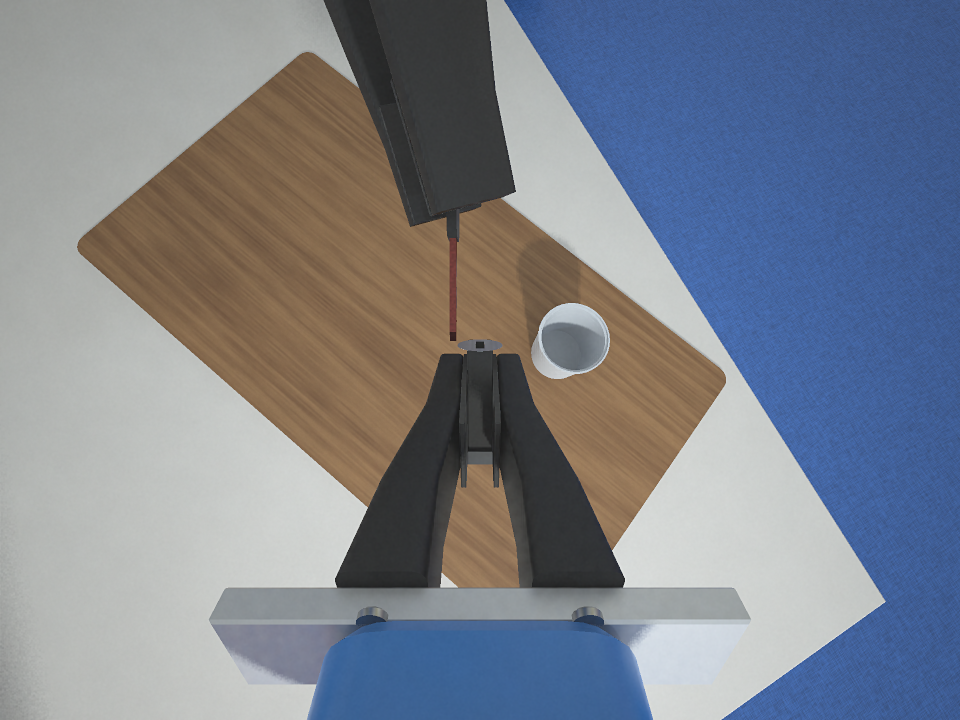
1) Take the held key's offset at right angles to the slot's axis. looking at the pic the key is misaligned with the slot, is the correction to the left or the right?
to the right
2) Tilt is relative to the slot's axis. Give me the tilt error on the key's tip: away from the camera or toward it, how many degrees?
Toward the camera, 10°
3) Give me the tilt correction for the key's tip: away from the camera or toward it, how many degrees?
Away from the camera, 10°
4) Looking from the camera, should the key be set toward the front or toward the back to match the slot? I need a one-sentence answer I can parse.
It should be set toward the front.
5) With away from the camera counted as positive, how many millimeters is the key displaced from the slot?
4.4 mm
